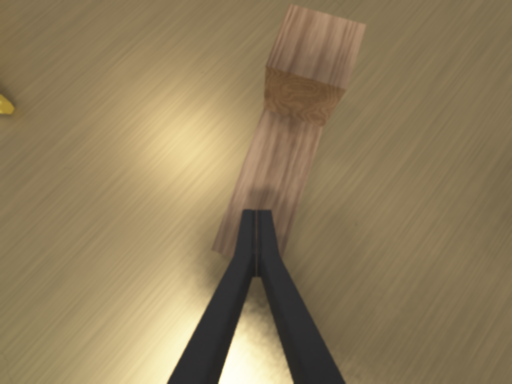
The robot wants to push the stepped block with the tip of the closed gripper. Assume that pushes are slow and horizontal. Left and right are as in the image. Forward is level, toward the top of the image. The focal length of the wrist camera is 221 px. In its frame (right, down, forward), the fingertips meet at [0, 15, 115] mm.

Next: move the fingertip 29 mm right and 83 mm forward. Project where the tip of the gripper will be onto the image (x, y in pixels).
[305, 79]

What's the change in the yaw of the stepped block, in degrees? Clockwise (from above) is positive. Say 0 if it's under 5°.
0

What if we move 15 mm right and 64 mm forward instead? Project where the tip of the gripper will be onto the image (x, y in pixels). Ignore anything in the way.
[283, 109]
